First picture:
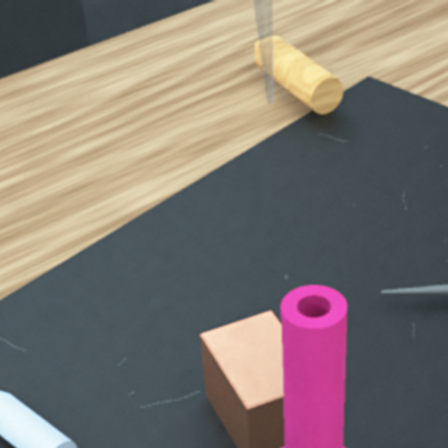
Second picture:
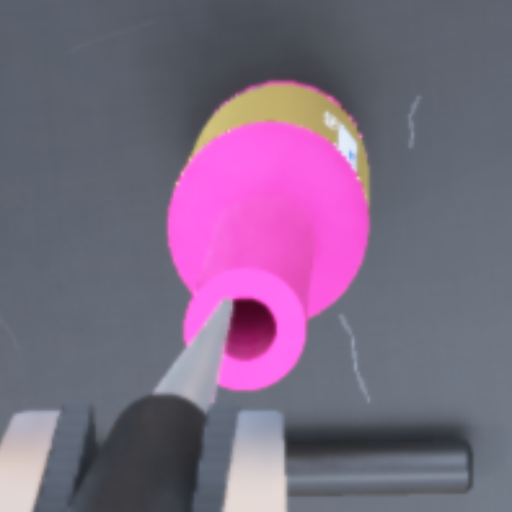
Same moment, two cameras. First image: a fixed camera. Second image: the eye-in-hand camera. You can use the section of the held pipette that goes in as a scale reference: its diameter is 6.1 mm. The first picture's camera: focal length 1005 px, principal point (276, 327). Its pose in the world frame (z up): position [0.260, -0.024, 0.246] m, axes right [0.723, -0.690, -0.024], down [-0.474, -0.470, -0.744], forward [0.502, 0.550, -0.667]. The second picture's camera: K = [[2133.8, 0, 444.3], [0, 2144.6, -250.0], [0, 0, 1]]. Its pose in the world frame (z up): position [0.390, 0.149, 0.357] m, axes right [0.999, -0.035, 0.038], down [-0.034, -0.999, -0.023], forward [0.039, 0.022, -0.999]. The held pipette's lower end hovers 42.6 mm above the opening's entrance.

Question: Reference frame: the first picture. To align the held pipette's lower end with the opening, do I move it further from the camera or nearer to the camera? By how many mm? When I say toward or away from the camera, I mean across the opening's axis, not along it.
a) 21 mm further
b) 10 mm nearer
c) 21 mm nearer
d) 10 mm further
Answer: b
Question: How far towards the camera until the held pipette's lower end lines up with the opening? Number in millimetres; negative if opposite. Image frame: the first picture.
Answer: +10
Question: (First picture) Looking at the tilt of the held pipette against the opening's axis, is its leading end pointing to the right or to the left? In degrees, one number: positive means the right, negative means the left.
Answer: +2
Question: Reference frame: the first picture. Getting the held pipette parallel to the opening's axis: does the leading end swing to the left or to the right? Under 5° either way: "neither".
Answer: neither
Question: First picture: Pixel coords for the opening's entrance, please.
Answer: (314, 306)
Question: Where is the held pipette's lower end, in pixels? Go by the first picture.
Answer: (270, 102)
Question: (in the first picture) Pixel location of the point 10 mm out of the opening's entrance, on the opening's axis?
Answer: (314, 269)
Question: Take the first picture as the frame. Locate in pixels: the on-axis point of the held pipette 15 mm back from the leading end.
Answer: (265, 28)
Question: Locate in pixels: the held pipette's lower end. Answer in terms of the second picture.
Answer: (226, 303)
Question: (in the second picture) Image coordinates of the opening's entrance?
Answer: (245, 329)
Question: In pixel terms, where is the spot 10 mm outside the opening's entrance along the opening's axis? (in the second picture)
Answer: (240, 351)
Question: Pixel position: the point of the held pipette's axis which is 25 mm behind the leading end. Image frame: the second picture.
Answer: (196, 372)
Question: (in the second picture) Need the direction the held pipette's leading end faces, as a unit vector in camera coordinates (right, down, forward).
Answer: [0.00, 0.03, 1.00]
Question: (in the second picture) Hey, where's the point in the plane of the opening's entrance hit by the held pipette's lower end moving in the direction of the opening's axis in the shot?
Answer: (250, 216)
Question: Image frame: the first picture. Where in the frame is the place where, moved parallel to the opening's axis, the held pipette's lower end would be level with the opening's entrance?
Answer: (275, 277)
